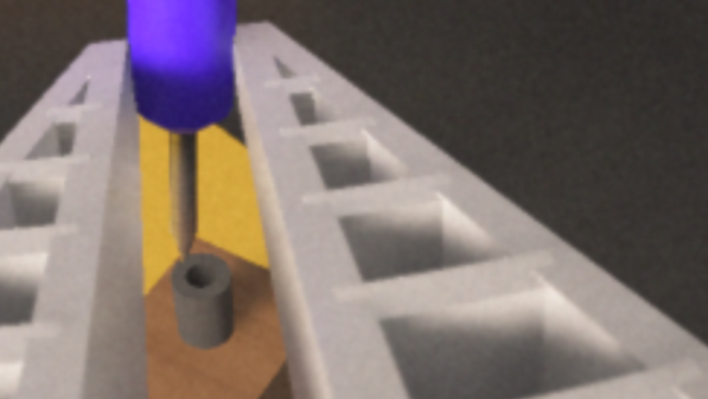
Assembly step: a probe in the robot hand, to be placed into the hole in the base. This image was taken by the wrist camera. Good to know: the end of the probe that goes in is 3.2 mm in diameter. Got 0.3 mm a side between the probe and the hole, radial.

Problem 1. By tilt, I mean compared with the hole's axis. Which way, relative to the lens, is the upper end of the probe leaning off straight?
Away from the lens
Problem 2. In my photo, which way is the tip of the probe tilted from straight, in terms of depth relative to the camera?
Toward the camera
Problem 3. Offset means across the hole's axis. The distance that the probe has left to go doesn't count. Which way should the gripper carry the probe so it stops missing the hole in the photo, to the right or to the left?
It should carry it to the right.
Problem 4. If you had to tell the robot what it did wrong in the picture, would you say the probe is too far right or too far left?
I'd say it's too far left.
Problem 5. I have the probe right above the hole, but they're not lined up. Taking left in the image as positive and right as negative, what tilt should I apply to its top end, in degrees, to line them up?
4.6°
